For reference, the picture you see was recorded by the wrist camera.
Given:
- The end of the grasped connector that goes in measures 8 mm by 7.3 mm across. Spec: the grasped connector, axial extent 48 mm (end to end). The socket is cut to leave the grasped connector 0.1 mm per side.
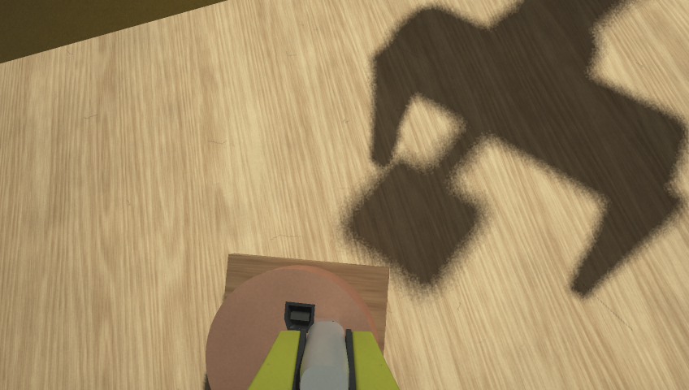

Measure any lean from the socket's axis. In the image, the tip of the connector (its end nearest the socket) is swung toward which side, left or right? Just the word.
left
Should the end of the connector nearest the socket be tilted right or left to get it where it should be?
right
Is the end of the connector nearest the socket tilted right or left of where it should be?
left
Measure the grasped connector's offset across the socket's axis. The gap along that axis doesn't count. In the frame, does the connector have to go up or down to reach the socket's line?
It has to go up in the frame.
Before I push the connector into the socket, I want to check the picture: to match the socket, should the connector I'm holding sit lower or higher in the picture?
higher
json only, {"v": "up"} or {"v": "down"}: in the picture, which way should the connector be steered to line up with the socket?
{"v": "up"}
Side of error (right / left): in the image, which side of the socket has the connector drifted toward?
Right
